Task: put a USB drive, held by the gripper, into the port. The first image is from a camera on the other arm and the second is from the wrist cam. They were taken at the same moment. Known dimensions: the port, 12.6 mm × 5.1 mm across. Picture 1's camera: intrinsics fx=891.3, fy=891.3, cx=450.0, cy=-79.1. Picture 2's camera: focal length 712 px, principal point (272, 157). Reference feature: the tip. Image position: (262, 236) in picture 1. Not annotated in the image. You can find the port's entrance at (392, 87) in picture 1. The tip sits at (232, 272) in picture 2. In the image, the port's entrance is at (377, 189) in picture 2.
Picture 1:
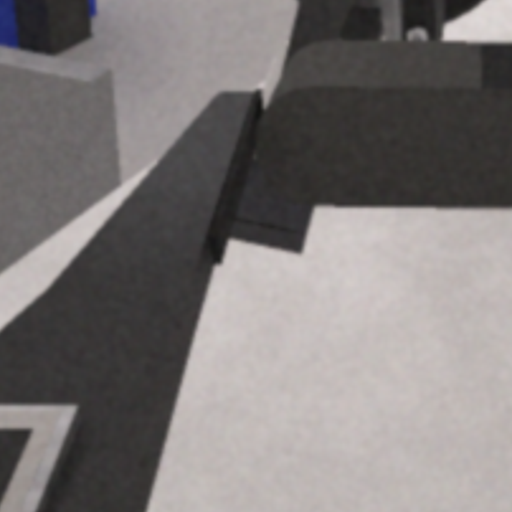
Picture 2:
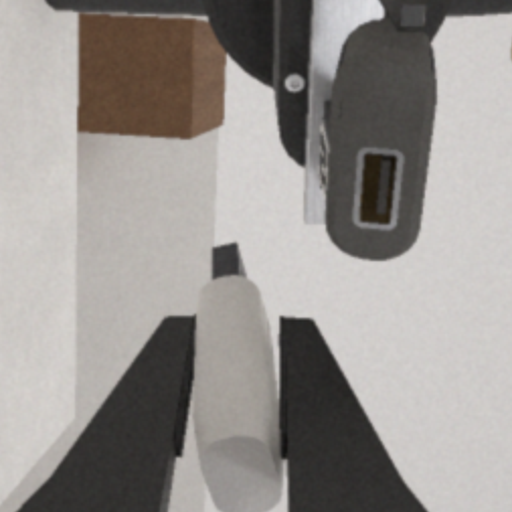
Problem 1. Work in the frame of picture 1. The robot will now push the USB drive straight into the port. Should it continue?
No. Swing the USB drive's back end 14° to the far side, pivoting on its tip. Roll it 13° clockwise, as seen from its back end. Shift the USB drive 11 mm right and 28 mm to the near side. Then guide it straight in.

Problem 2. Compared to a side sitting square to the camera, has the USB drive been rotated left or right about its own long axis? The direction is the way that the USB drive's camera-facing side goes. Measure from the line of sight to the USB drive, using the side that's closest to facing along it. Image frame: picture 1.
Left

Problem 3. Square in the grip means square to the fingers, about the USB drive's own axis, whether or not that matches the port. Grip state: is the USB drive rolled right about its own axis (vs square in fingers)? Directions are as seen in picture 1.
Yes

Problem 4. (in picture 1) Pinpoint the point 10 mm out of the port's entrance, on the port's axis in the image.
(398, 58)

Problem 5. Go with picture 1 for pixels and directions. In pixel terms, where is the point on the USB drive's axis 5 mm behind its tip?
(271, 209)

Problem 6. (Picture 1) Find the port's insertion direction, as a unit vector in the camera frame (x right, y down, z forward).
[-0.02, 0.24, -0.97]

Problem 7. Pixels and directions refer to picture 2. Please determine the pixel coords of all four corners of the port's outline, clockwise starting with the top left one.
(364, 152), (397, 155), (390, 225), (358, 221)

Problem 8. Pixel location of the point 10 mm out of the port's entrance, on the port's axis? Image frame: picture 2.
(374, 224)

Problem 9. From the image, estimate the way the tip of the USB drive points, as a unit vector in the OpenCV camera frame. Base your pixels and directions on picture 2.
[-0.07, -0.42, 0.91]

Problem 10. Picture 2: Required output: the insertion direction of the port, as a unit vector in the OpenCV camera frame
[0.17, -0.46, 0.87]

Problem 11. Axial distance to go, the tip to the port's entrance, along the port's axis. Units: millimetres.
1 mm

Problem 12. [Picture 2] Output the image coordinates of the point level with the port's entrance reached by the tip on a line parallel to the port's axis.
(233, 270)

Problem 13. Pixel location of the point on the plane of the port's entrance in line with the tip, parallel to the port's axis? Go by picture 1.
(261, 238)

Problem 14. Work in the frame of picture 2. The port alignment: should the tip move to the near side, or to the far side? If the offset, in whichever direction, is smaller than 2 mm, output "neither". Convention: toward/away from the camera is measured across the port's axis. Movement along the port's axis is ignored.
Near side

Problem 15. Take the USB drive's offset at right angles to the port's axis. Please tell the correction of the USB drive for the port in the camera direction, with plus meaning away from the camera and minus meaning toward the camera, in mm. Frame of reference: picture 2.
-22 mm
